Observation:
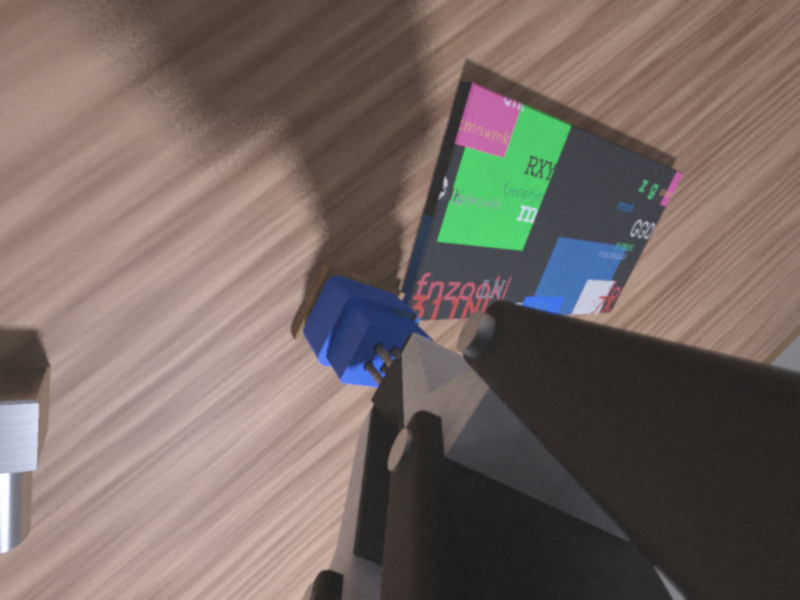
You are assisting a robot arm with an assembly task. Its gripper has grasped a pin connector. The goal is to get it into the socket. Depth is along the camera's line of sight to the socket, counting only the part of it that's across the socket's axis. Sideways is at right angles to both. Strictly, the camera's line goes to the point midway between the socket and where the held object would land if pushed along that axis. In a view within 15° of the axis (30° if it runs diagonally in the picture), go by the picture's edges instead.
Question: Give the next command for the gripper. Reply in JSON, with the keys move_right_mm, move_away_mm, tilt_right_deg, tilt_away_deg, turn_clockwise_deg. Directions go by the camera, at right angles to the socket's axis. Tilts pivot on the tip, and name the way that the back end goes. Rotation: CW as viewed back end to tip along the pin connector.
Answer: {"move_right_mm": 0.0, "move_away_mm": 0.0, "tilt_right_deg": 0, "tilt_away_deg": 0, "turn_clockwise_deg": 0}

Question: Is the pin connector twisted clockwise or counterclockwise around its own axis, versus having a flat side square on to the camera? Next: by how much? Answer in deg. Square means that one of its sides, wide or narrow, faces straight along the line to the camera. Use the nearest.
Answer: Counterclockwise, 29°
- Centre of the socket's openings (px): [389, 359]
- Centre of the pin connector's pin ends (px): [389, 360]
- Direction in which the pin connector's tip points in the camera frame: [-0.49, -0.45, 0.75]
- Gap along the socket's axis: 0 mm
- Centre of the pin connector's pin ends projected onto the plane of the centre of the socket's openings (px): [389, 359]
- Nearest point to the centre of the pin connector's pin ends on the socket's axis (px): [389, 360]
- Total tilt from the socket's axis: 0°
